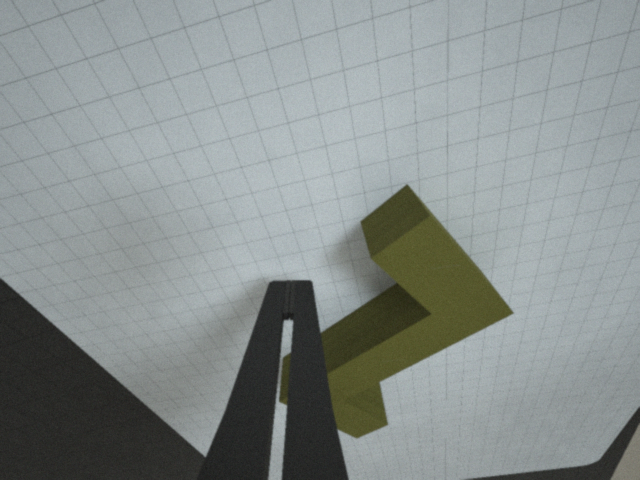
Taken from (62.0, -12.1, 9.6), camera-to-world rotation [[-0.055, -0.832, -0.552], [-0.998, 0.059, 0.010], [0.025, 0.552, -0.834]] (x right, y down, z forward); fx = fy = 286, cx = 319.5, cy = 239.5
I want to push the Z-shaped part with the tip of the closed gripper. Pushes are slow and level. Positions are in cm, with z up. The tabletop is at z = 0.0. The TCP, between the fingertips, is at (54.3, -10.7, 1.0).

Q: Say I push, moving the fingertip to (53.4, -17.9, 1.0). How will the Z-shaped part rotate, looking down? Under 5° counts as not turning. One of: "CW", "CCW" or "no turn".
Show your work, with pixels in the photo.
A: The push goes from (291, 283) to (466, 290).
In the photo, it goes mostly right.
The center of mass is at (376, 339).
The push's line passes above the center of mass.
Pushing right, above the center of mass, turns it clockwise.
Answer: CW
